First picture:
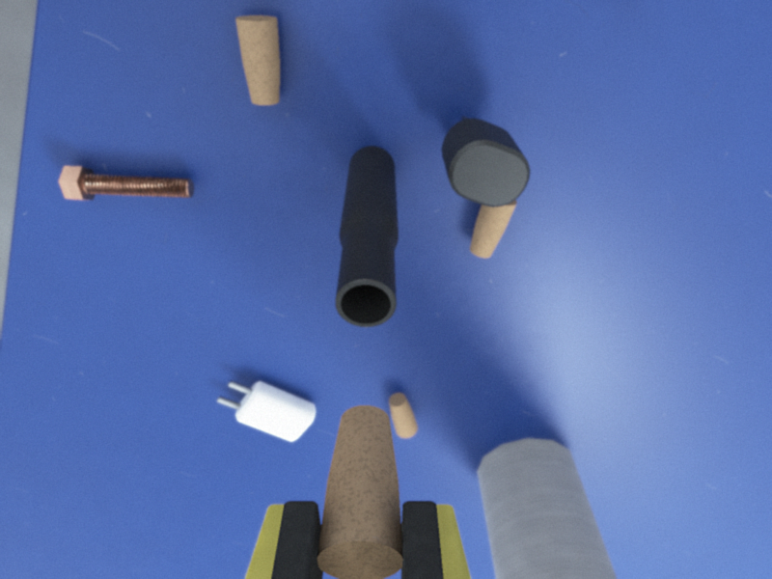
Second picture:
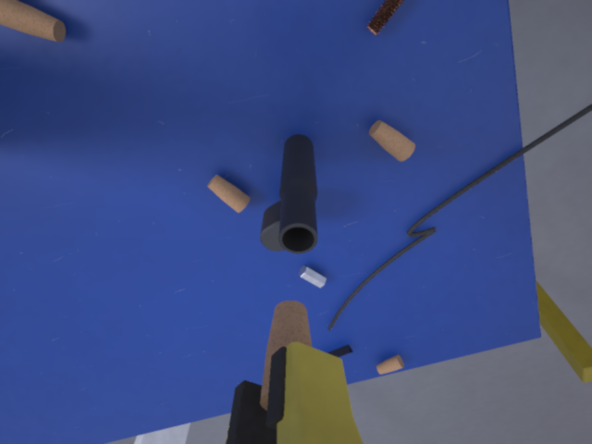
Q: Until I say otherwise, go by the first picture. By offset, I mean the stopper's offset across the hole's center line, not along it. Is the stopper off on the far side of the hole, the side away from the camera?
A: Yes
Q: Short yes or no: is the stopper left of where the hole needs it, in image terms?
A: No
